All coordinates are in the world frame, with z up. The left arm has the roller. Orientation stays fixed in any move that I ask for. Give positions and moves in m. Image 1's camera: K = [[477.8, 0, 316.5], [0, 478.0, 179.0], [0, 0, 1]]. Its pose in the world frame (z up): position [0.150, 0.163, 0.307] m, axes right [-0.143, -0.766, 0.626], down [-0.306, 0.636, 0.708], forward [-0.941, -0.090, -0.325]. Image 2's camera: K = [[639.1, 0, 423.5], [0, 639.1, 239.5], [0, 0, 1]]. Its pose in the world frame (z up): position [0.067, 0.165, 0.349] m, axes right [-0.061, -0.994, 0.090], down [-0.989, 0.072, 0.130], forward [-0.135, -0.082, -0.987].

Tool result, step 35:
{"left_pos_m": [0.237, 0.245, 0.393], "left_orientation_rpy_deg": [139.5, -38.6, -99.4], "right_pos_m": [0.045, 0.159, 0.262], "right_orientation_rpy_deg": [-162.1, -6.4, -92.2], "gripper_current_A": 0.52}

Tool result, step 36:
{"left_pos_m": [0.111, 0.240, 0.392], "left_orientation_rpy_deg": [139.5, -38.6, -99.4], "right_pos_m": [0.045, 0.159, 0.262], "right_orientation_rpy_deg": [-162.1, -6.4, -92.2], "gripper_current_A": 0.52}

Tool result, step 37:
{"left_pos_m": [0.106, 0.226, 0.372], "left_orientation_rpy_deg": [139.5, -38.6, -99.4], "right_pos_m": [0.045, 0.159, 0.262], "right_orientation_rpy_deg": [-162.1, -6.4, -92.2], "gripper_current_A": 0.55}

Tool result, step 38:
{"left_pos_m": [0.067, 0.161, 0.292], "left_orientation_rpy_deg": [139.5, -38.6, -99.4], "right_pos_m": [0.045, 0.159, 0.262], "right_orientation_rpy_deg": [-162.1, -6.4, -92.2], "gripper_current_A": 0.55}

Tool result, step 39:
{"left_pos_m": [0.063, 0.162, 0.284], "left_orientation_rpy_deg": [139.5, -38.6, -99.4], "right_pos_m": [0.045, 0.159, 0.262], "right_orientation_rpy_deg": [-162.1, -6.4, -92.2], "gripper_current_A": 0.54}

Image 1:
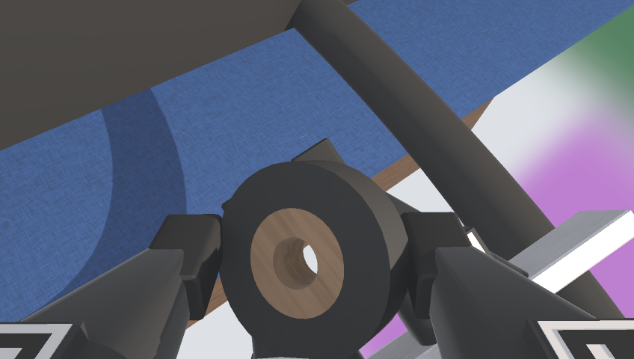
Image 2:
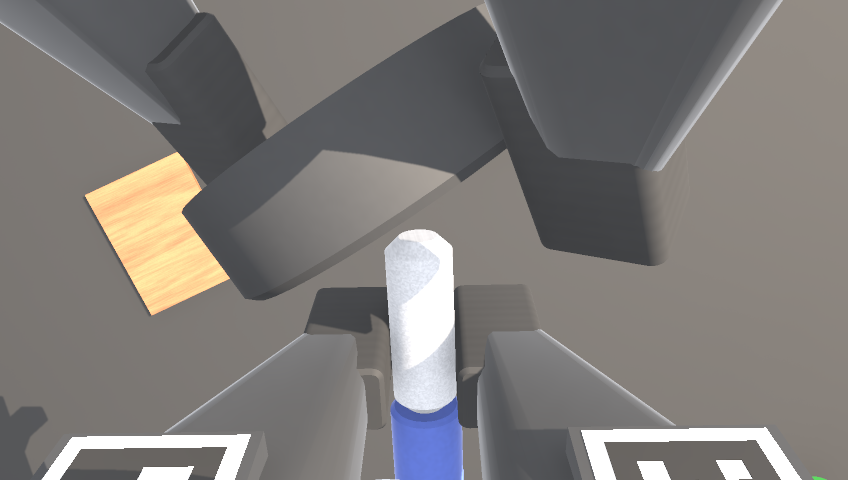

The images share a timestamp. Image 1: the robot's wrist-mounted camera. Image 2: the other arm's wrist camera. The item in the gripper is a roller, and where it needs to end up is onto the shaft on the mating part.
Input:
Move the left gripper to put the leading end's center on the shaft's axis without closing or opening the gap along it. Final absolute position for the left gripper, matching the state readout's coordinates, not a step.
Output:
[0.066, 0.160, 0.270]

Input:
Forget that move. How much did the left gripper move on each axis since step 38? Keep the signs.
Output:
[-0.004, 0.001, -0.008]

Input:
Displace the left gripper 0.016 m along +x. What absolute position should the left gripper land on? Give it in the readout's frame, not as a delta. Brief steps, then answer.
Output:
Now at [0.063, 0.162, 0.284]
Move by [0.016, 0.000, 0.000]
x: 0.063 + 0.016 = 0.079
y: 0.162 + 0.000 = 0.162
z: 0.284 + 0.000 = 0.284
Final answer: [0.079, 0.162, 0.284]
